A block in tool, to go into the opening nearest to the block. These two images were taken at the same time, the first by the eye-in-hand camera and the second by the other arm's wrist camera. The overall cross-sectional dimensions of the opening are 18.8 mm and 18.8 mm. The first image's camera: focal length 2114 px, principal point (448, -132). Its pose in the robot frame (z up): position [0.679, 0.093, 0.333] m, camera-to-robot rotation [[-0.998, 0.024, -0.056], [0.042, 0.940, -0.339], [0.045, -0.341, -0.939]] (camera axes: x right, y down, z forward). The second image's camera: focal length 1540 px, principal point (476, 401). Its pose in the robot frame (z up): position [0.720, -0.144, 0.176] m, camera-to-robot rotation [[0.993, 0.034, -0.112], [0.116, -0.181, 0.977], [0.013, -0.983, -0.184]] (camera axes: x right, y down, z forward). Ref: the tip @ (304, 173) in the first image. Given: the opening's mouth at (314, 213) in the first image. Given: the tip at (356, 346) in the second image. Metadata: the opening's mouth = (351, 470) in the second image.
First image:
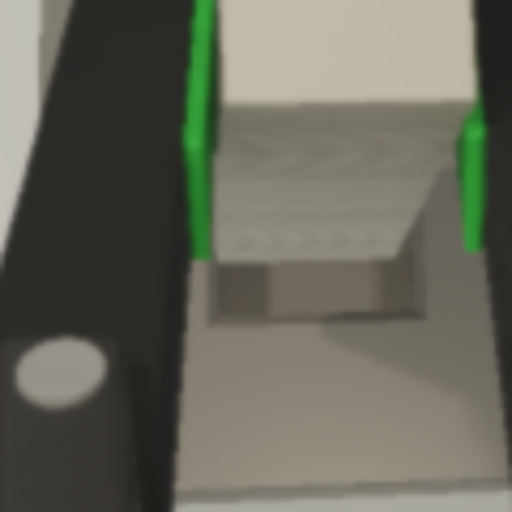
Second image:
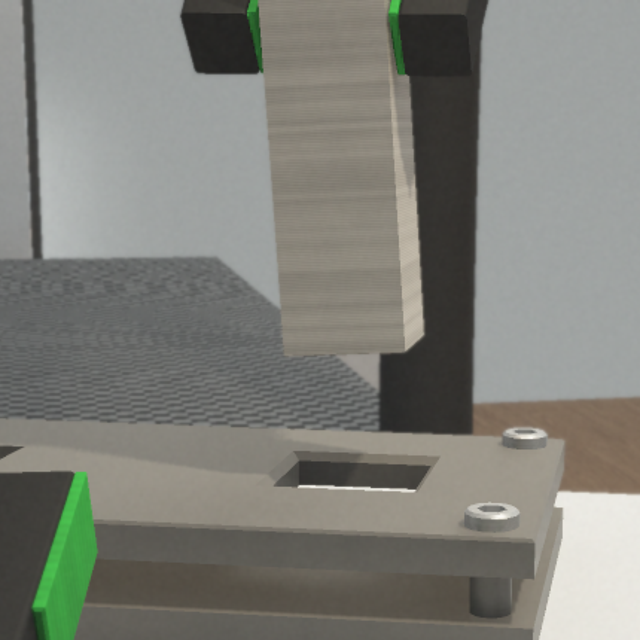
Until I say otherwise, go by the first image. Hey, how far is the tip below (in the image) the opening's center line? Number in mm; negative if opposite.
-0.4
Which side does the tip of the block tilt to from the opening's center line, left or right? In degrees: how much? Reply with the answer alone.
Left, 4°
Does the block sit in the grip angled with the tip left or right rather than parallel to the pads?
Left
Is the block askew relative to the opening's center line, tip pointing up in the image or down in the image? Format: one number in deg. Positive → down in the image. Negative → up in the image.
0
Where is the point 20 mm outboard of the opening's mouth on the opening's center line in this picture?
(311, 171)
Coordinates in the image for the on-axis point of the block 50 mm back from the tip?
(337, 23)
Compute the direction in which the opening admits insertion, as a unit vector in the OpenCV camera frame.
[-0.04, 0.34, 0.94]
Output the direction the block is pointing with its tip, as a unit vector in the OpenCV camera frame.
[-0.11, 0.34, 0.94]
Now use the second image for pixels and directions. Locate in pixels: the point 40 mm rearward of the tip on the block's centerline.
(336, 34)
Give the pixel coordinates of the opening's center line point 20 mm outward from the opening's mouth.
(351, 322)
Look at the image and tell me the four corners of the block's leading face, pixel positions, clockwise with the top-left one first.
(284, 356), (311, 340), (424, 336), (405, 352)
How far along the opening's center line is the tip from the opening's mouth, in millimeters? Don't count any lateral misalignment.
16.9 mm
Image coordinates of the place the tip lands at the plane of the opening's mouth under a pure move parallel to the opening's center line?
(356, 471)
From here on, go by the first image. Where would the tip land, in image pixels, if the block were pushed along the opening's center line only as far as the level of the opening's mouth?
(307, 209)
